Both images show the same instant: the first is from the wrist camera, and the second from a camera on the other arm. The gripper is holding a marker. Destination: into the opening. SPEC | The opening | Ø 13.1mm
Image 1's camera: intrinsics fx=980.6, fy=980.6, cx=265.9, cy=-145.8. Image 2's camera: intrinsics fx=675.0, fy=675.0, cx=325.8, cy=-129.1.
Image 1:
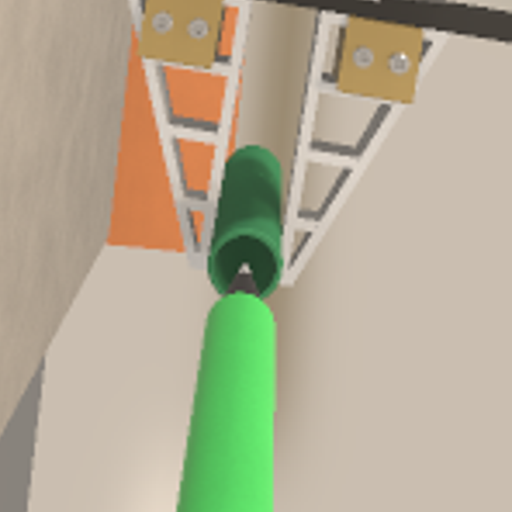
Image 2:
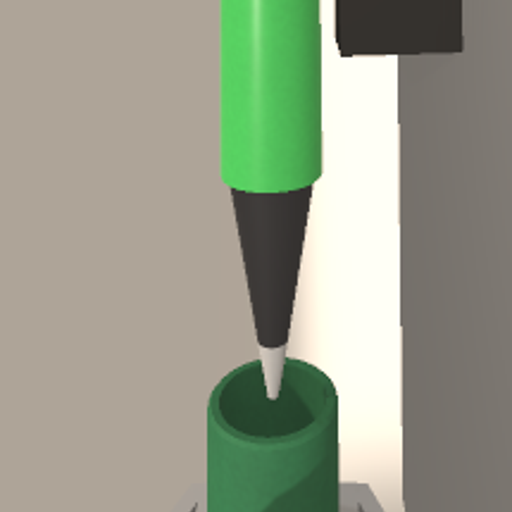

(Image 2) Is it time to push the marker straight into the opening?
Yes. It's lined up and straight, so guide it straight in.
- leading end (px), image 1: [244, 267]
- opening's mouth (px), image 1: [244, 267]
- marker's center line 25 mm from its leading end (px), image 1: [240, 324]
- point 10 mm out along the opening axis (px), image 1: [243, 288]
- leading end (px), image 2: [273, 395]
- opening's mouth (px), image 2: [273, 396]
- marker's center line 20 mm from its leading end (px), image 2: [272, 224]
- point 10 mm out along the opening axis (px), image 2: [272, 310]
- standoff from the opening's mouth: 0.1 mm
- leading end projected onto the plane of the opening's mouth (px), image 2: [273, 396]
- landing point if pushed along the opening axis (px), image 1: [244, 267]
